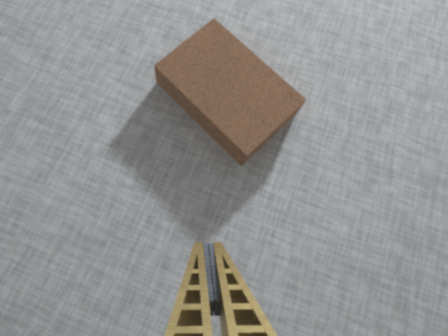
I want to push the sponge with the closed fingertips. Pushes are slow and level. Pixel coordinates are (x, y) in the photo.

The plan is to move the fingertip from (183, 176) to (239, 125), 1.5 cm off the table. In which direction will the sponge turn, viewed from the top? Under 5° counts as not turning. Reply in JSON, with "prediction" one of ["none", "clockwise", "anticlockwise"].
{"prediction": "anticlockwise"}
